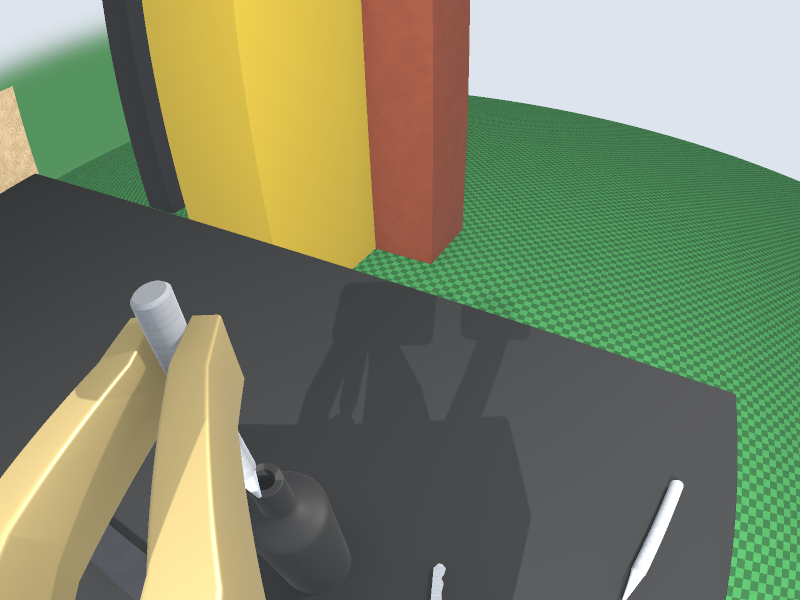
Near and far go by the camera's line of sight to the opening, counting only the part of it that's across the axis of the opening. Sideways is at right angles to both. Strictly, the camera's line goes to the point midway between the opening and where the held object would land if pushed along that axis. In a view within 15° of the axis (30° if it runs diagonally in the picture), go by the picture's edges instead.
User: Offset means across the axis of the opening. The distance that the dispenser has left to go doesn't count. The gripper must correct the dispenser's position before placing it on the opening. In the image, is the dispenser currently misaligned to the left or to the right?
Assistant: To the left
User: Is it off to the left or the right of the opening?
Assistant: left
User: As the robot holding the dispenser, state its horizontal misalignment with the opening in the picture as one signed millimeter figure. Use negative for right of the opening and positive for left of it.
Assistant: +5 mm
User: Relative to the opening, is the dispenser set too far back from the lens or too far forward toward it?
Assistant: Too far forward toward the lens, 8 mm.
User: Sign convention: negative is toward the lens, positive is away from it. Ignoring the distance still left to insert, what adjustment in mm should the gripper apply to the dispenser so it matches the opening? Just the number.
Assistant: 8
